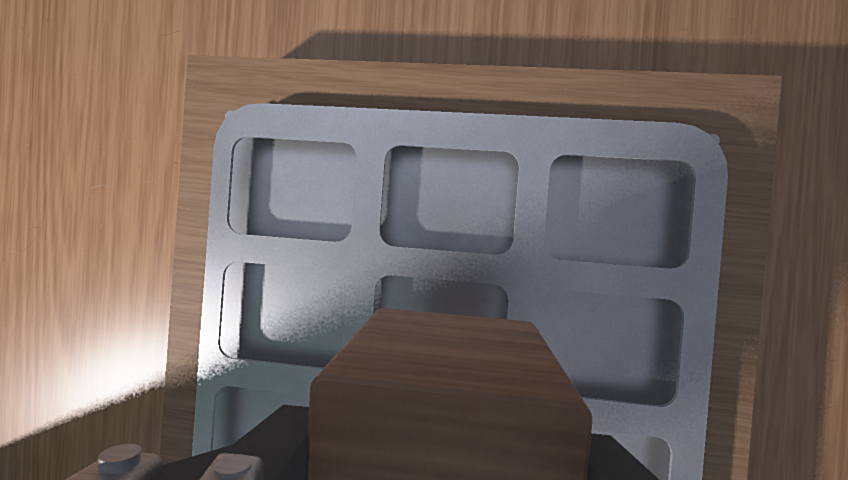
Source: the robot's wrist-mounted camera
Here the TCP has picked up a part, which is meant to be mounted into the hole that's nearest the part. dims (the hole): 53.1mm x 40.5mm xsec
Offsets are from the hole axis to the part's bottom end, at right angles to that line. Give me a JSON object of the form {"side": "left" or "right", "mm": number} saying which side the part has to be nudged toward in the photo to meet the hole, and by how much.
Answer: {"side": "left", "mm": 6.6}
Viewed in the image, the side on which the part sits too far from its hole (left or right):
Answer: Right
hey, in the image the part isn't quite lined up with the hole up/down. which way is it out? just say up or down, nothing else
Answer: down
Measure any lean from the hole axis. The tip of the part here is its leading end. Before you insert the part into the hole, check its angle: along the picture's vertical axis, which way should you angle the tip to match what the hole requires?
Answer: Down
